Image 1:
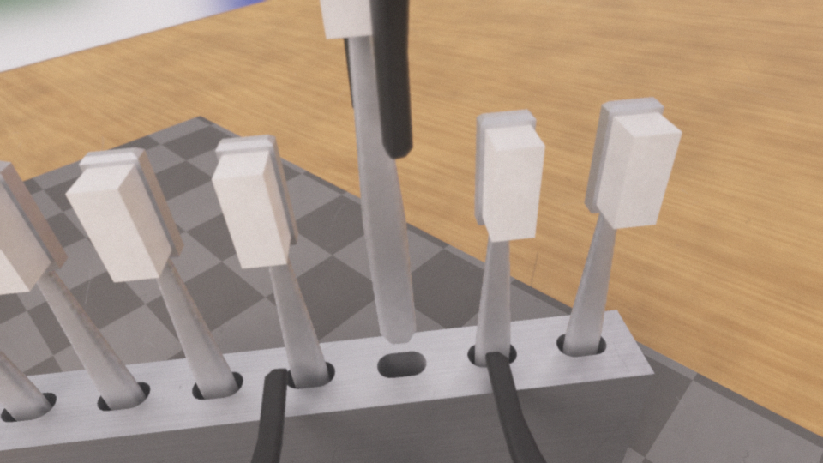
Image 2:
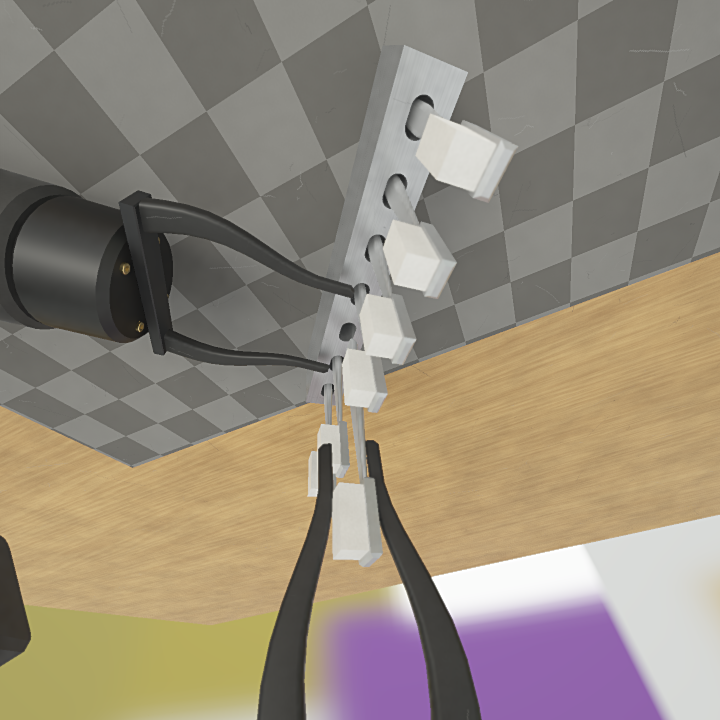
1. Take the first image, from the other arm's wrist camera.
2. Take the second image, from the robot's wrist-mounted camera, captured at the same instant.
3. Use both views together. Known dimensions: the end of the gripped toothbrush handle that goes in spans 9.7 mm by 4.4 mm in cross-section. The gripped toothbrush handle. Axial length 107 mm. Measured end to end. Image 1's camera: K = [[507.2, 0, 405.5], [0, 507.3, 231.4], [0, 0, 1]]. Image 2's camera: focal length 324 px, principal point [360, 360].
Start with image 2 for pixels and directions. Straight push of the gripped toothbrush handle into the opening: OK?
No. Roll the gripped toothbrush handle 3° counterclockwise, as seen from its back end. Then slide it straight in.
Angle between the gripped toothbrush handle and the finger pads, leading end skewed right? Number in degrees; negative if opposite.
1
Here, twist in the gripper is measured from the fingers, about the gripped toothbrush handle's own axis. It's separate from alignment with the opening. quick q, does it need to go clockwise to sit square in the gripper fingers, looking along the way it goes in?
no
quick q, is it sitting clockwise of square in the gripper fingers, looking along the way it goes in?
yes
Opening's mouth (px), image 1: [401, 364]
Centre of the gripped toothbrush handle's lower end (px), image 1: [399, 339]
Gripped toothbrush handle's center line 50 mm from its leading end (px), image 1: [379, 185]
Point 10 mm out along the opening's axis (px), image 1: [399, 340]
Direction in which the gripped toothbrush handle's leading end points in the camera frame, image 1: [0.08, 0.79, 0.61]
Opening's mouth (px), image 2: [347, 332]
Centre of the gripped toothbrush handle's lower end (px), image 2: [351, 342]
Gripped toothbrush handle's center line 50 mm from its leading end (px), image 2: [357, 415]
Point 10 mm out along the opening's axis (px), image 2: [348, 343]
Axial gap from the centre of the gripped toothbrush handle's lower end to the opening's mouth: 8.4 mm
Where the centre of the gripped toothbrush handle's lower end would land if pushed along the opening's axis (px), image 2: [350, 332]
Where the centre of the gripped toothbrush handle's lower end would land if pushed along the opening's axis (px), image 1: [401, 359]
